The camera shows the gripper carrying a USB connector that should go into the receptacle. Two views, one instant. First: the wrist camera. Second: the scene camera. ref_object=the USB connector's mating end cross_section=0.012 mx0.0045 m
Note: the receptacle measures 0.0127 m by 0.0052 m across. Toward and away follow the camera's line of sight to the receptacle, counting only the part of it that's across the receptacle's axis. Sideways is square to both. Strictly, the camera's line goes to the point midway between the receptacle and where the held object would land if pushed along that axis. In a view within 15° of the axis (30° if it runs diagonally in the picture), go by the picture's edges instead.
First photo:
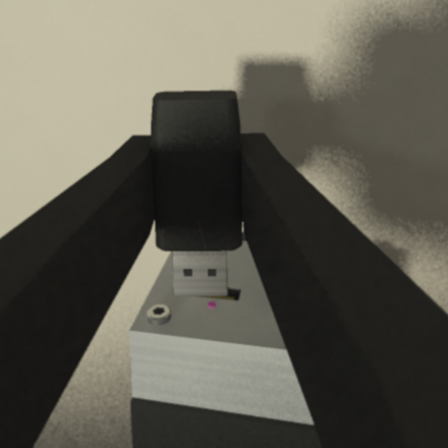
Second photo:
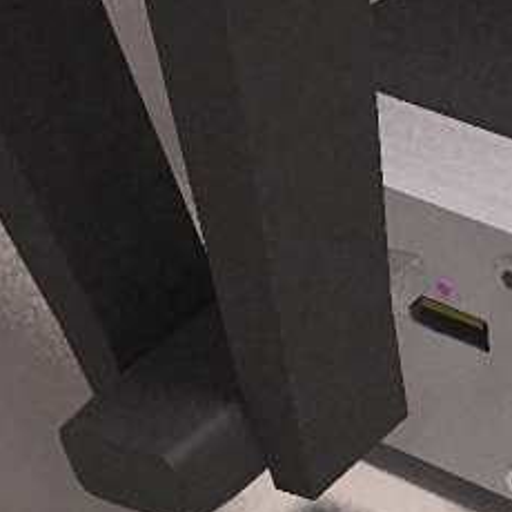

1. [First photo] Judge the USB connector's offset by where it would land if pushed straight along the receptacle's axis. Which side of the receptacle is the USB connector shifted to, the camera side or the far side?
The camera side, 15.3 mm.
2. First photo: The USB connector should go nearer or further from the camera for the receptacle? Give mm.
Further, 15.3 mm.
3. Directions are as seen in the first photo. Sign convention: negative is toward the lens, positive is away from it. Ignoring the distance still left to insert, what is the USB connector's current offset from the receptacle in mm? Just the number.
-15.3
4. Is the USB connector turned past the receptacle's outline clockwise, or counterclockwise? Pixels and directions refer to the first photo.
counterclockwise
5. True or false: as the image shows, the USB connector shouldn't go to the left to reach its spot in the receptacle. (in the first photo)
True
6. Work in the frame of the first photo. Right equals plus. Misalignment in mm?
-3.5 mm
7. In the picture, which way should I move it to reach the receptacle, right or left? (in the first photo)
right
